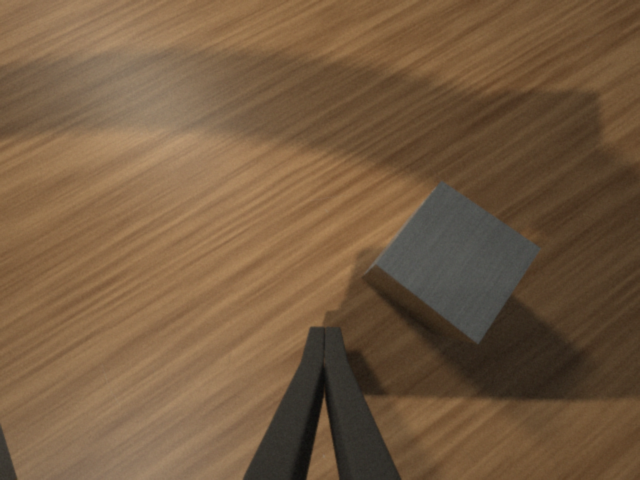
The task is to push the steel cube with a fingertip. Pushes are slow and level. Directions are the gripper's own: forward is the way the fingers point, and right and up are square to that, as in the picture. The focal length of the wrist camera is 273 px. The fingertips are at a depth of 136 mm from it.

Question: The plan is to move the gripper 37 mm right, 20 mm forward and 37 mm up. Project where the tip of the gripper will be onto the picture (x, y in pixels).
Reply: [395, 261]

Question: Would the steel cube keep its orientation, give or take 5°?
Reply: No.

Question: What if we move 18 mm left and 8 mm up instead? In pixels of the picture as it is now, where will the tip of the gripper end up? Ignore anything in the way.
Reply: [289, 330]
